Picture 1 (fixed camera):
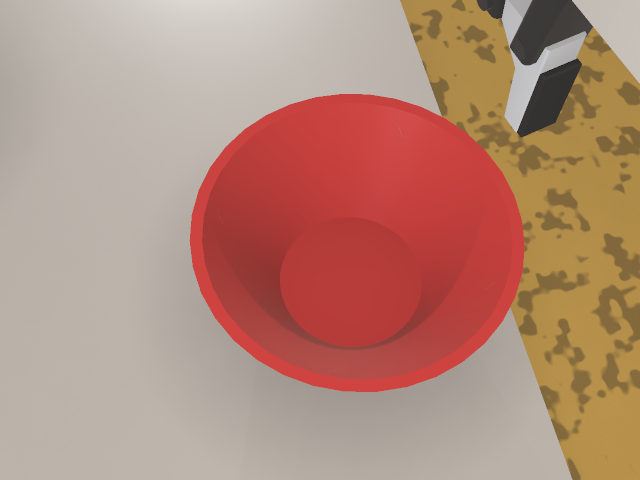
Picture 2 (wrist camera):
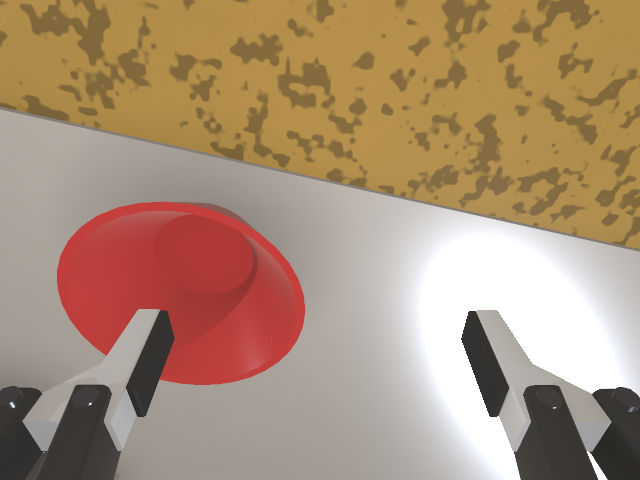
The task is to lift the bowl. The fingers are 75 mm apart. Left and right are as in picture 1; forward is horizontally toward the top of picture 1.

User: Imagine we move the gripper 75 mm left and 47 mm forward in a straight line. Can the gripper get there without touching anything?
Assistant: Yes
